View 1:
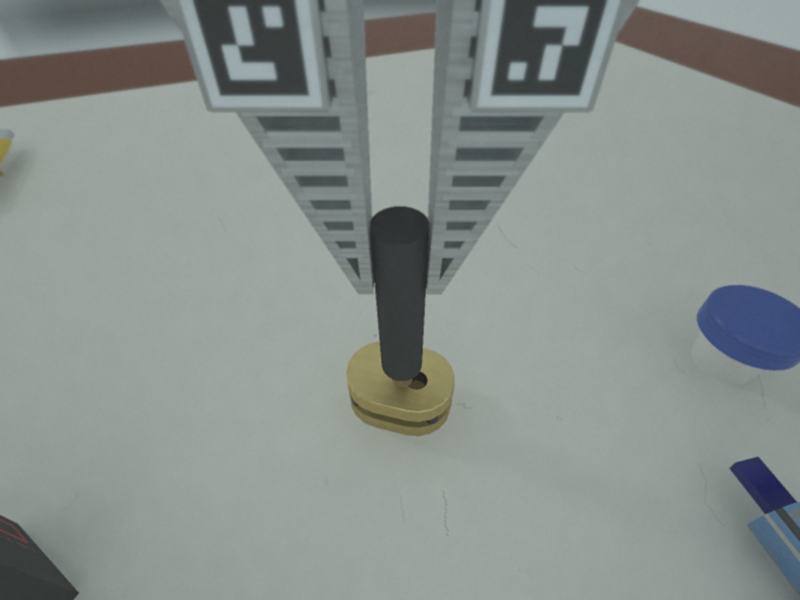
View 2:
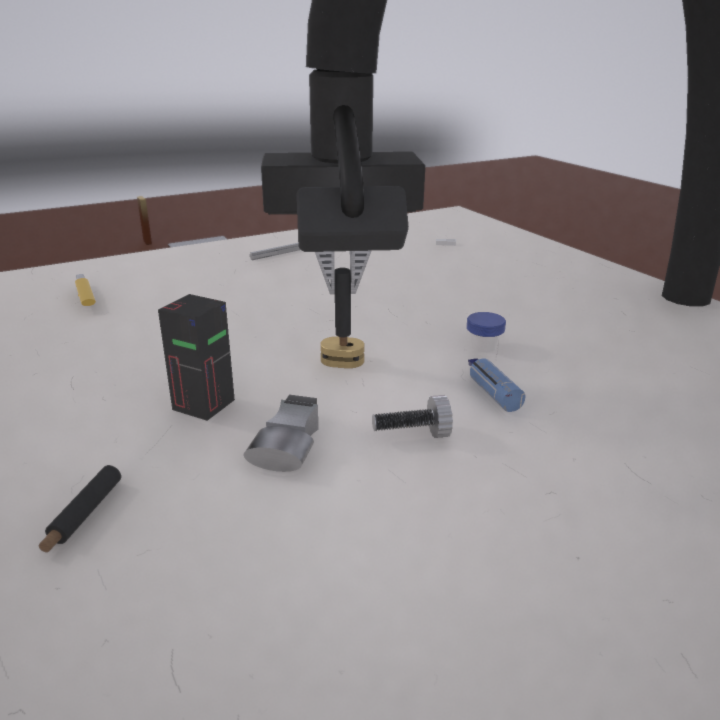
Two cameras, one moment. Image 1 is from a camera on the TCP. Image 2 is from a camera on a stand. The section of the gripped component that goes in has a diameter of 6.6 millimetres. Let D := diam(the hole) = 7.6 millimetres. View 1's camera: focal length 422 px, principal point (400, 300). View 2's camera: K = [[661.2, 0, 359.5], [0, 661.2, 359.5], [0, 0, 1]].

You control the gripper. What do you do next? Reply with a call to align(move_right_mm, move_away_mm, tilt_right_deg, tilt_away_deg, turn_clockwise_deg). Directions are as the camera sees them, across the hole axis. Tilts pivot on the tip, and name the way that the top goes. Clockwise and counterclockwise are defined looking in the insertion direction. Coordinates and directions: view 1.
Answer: align(4.8, 0.1, 1, 4, 0)

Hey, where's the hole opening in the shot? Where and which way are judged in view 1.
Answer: (416, 380)

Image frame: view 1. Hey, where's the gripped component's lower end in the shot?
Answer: (402, 379)

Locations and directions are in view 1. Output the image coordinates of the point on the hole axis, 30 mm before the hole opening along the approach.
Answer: (419, 320)

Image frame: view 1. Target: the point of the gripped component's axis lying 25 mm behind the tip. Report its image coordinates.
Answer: (401, 335)

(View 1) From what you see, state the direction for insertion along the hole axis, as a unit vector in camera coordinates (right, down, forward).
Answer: [0.00, 0.70, 0.71]

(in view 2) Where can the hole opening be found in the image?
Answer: (349, 344)

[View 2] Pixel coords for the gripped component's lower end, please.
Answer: (343, 344)

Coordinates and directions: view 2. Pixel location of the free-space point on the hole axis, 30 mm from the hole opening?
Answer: (349, 311)

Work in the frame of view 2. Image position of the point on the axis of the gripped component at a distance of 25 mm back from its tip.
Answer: (342, 317)

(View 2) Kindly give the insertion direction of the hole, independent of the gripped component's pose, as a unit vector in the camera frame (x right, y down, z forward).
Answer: [-0.01, 0.89, 0.46]

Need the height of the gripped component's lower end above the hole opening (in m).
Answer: 0.000

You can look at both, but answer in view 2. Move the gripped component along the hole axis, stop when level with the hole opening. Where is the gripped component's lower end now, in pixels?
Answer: (343, 344)

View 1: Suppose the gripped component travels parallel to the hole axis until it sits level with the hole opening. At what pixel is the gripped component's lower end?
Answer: (402, 379)
